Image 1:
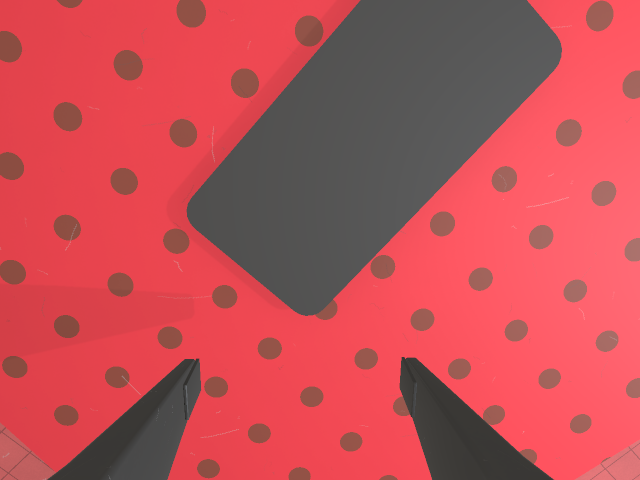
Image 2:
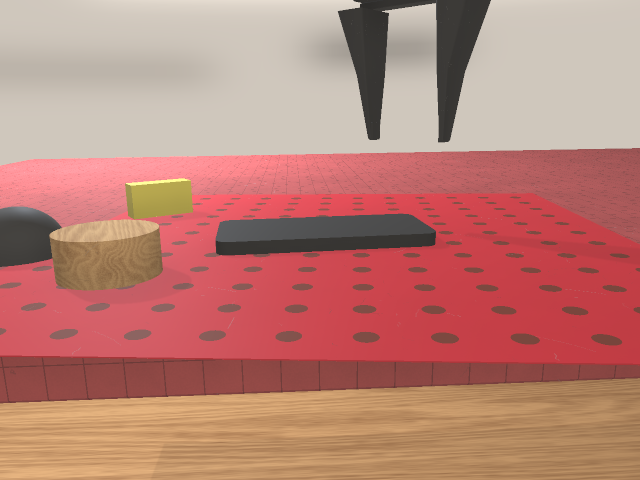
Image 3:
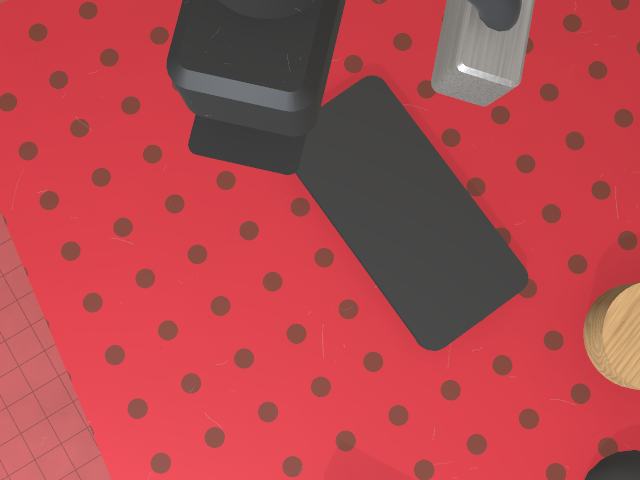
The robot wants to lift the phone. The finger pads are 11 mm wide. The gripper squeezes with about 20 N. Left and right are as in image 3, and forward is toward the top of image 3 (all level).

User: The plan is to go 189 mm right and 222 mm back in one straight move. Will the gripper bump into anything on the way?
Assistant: No.
